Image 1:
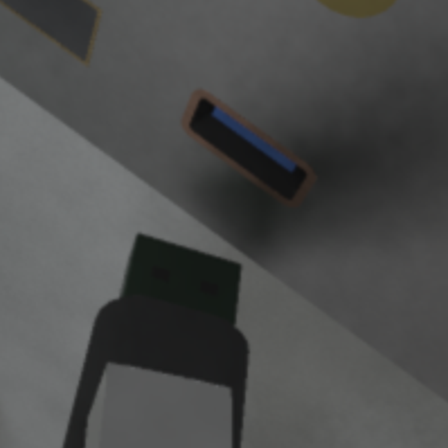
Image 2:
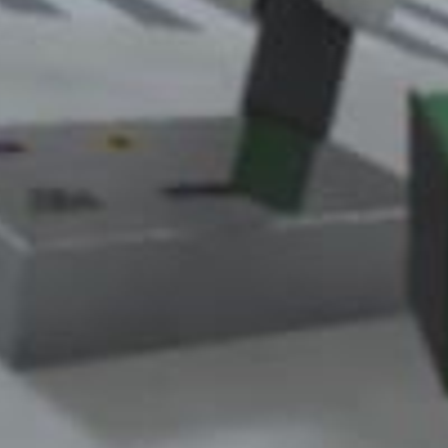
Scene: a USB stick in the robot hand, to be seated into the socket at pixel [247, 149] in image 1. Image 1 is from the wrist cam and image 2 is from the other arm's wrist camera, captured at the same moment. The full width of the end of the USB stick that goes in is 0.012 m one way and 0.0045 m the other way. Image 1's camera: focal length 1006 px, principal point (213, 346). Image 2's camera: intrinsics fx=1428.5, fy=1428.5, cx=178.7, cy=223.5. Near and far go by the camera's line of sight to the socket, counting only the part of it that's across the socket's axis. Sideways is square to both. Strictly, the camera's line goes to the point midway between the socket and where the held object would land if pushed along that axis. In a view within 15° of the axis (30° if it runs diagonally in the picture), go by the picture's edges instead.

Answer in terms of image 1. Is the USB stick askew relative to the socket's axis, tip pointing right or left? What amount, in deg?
Left, 18.3°
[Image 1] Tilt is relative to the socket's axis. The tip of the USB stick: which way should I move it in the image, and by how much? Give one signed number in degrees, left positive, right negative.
-18.3°
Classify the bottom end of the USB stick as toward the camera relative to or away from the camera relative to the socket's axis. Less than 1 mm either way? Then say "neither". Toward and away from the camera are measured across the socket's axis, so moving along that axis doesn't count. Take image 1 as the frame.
Away
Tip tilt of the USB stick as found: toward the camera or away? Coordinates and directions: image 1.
As found, the tip is tilted 21.9° away from the camera.
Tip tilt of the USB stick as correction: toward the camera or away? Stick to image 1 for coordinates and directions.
As correction, the tip should be tilted 21.9° toward the camera.
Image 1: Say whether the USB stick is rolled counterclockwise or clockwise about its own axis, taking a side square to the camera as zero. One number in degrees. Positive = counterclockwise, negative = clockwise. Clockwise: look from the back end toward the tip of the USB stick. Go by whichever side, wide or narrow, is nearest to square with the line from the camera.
-8.9
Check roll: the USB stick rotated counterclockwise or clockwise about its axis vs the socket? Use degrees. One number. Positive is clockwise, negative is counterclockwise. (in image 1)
-4.6
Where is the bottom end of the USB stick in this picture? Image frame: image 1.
(184, 261)
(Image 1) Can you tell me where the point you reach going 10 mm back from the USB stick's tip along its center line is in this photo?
(174, 323)
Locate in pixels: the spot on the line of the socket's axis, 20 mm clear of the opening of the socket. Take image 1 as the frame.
(131, 286)
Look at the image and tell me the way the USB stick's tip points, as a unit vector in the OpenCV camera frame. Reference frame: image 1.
[0.09, -0.70, 0.71]
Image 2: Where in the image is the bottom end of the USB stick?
(263, 202)
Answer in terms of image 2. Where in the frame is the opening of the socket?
(198, 191)
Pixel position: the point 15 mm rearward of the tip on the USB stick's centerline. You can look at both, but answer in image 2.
(287, 107)
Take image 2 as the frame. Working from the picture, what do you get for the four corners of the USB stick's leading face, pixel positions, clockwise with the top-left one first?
(225, 190), (246, 191), (301, 214), (279, 213)
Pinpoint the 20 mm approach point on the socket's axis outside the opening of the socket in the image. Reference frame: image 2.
(216, 70)
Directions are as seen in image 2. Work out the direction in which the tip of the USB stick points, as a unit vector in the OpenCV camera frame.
[-0.25, 0.96, -0.14]
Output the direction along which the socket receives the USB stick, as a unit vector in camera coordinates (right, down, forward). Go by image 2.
[-0.13, 0.93, 0.34]
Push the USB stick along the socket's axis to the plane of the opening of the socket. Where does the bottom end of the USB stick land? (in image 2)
(259, 228)
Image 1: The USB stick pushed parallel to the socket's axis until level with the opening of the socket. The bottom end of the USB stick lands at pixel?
(204, 237)
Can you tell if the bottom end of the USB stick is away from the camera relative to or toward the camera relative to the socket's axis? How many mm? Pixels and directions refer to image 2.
Toward, 13.0 mm
